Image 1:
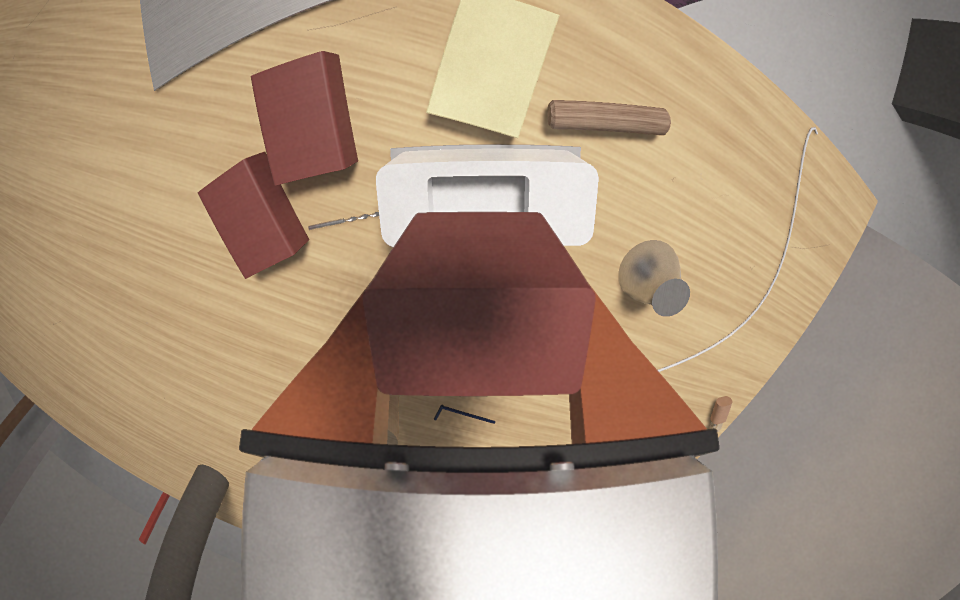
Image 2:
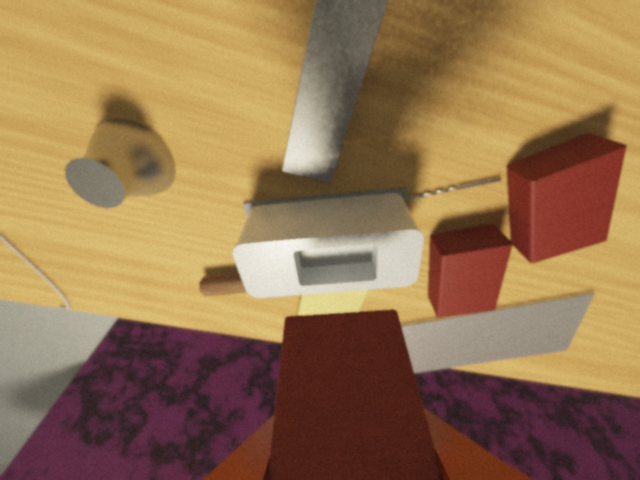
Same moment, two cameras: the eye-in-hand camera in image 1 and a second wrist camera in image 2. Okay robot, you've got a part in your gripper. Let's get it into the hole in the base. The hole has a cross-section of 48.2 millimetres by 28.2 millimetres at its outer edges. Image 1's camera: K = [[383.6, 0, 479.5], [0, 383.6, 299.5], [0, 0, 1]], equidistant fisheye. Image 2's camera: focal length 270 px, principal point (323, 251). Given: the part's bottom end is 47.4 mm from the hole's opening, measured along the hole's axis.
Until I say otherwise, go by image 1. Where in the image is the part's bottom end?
(478, 247)

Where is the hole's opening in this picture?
(478, 204)

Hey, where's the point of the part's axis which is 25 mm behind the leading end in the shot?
(478, 272)

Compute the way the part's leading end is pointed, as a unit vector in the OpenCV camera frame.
[0.00, -0.44, 0.90]

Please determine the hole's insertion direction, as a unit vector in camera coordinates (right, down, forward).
[0.00, -0.50, 0.87]

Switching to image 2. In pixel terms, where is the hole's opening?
(336, 266)

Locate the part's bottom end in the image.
(341, 330)

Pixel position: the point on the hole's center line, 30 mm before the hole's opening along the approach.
(339, 305)

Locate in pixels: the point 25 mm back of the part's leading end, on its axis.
(346, 389)

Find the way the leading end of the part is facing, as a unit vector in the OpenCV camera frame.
[-0.02, -0.66, 0.75]

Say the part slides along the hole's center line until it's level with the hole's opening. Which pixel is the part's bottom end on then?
(336, 262)

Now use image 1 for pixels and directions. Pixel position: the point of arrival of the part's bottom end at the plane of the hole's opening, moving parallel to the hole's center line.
(478, 210)

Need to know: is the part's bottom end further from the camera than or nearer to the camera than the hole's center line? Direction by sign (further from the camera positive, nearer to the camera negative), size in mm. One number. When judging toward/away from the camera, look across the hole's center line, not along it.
3.1

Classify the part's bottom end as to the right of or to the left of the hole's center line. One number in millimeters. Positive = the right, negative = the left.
0.1

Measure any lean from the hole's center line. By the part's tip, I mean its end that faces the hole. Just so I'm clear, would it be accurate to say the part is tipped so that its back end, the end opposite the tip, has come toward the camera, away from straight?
Yes

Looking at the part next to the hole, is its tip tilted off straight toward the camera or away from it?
Its tip is tilted off away from the camera.

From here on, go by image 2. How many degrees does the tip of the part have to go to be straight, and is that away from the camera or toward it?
4°, away from the camera

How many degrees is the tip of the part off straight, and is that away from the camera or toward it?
4°, toward the camera
